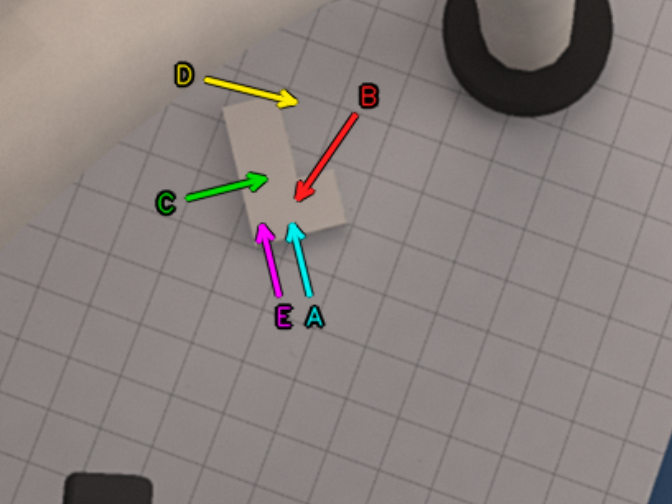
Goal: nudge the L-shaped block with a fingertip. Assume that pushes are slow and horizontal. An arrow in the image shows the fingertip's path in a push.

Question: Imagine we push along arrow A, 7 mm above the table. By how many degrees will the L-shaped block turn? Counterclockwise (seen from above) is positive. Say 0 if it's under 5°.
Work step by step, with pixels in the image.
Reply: The push goes from [309, 294] to [292, 225].
In the image, it goes mostly up.
The center of mass is at [278, 177].
The push's line passes through the center of mass.
Pushing up, through the center of mass, slides it with almost no turn.
Answer: 0
